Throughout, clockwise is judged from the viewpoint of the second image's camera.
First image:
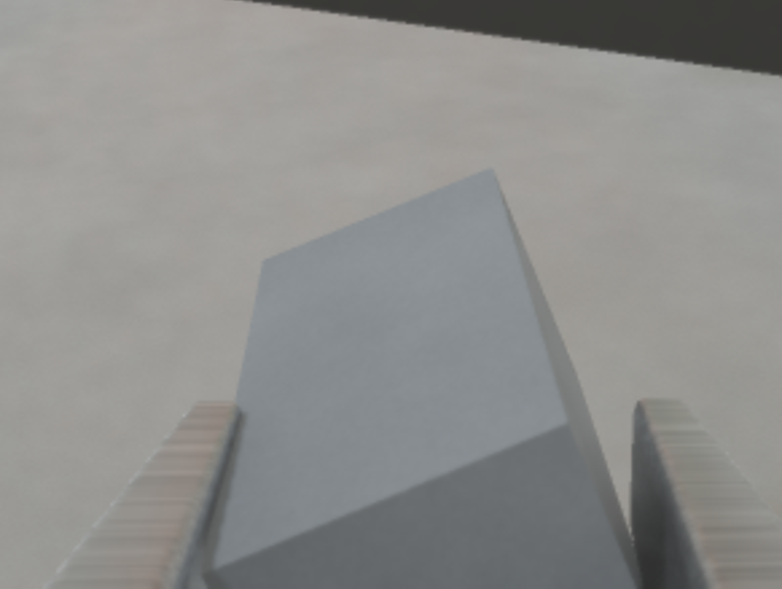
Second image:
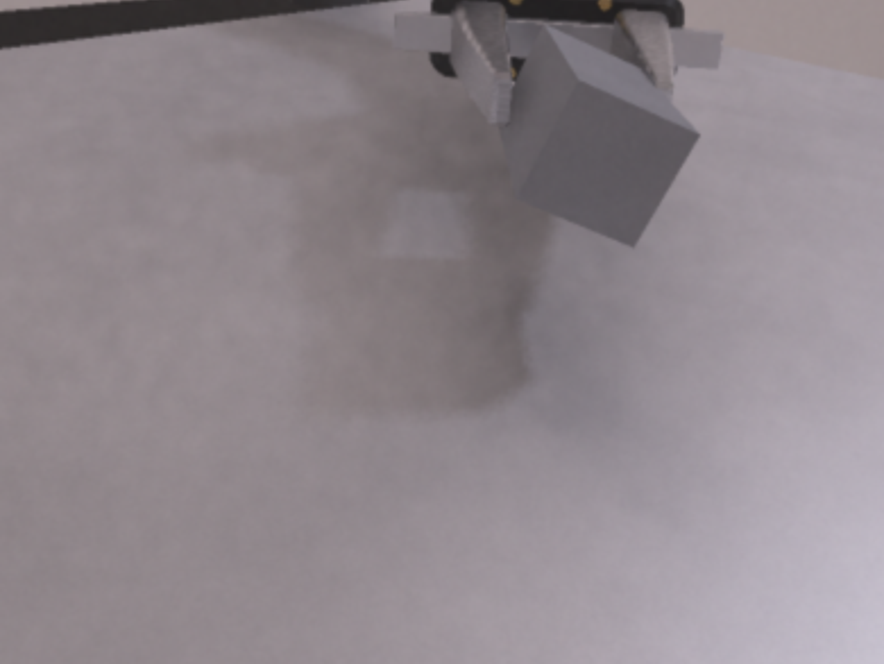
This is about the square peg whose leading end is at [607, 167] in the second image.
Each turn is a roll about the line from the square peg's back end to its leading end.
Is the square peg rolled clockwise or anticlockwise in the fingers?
clockwise
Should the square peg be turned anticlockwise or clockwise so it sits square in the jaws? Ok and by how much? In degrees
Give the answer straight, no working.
22 degrees anticlockwise
